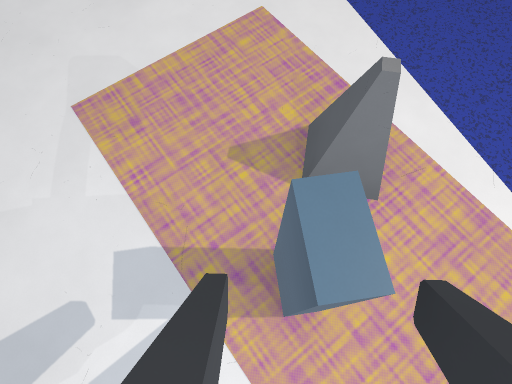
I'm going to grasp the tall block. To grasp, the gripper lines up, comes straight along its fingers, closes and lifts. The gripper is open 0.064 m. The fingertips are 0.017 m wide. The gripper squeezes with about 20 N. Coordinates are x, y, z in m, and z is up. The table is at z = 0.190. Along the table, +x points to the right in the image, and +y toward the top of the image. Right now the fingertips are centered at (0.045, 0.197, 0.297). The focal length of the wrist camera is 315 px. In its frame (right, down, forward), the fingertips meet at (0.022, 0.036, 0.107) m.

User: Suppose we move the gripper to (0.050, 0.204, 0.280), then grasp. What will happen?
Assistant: It's held firmly, and lifts cleanly.
